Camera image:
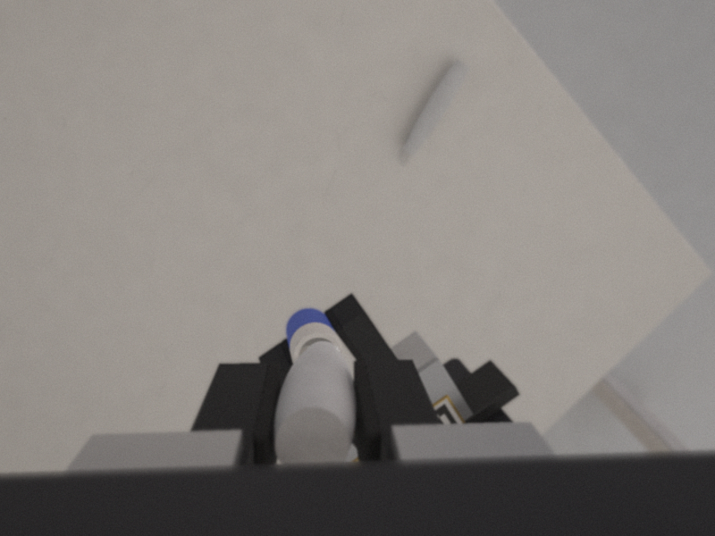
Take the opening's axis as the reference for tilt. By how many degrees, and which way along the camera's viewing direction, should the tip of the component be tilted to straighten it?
14.2° toward the camera
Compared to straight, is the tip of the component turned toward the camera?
No
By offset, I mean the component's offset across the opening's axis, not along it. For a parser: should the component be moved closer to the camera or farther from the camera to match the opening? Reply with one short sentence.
It should be moved farther from the camera.
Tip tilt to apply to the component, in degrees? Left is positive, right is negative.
+4.6°
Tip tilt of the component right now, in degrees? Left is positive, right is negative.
-4.6°
